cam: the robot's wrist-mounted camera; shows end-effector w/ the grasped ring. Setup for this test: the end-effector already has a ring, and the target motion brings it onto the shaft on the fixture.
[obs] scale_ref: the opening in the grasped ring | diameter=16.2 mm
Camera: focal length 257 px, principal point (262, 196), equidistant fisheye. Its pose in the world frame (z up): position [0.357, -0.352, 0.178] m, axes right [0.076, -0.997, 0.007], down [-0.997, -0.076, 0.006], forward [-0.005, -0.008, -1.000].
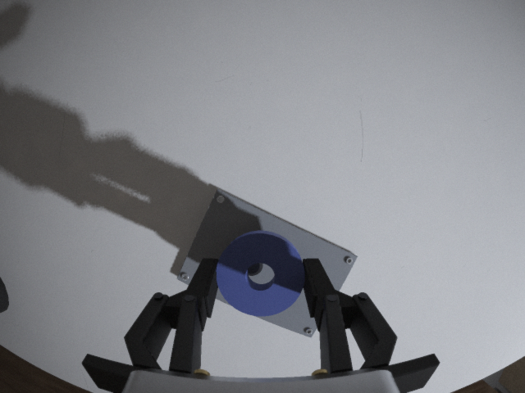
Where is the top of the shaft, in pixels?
(251, 265)
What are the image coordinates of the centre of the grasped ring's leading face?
(261, 271)
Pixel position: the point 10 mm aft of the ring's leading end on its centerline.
(260, 276)
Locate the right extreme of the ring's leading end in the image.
(302, 273)
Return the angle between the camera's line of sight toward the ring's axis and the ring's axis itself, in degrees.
18
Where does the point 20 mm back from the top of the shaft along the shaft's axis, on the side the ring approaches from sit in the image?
(249, 275)
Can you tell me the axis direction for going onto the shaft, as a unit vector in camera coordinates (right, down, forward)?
[-0.01, -0.01, 1.00]
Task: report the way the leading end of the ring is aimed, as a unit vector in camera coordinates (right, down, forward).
[0.06, -0.01, 1.00]
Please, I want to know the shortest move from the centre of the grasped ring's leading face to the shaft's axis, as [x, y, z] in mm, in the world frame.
[2.0, 6.2, 0.0]
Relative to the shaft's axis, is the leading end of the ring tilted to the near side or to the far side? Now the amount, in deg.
0°
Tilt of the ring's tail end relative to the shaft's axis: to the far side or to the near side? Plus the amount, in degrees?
0°
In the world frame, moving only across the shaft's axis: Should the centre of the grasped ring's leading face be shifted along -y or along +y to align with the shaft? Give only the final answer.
+y
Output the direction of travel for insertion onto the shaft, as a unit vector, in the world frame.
[0.00, 0.00, -1.00]
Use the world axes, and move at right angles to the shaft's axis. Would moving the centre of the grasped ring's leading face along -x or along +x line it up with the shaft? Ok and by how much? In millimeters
2.0 mm +x
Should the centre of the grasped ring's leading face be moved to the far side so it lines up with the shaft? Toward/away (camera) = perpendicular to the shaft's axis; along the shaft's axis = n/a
No
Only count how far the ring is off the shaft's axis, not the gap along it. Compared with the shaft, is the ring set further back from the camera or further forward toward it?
Further back
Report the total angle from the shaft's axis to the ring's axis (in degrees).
4
